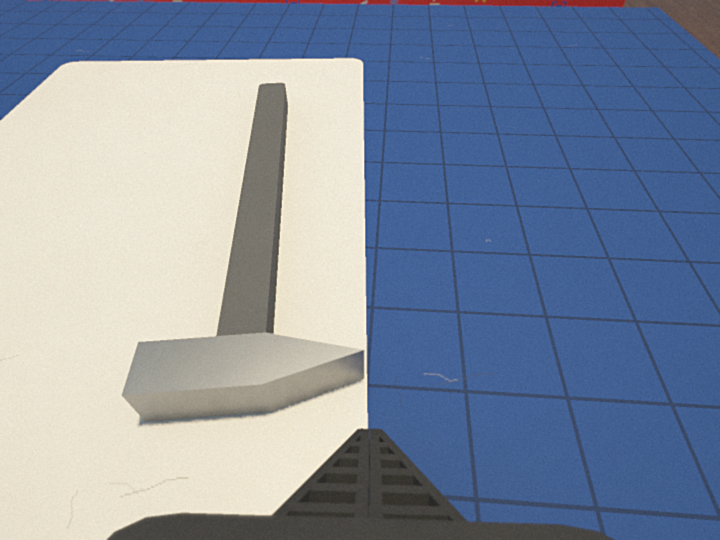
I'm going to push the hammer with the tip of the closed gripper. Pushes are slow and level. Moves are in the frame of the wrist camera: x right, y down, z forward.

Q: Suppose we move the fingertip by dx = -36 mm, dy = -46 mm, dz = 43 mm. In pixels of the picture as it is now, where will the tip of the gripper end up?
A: (292, 310)

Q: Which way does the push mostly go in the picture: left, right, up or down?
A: up

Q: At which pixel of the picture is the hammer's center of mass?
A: (238, 334)

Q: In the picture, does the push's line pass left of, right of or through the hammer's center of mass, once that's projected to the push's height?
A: Right of it

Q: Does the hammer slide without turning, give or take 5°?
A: No.

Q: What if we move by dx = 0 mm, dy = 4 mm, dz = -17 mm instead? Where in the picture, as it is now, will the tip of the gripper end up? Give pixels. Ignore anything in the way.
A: (370, 472)

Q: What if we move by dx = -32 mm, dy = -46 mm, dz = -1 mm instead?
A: (284, 320)

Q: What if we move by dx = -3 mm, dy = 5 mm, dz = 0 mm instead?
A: (361, 453)
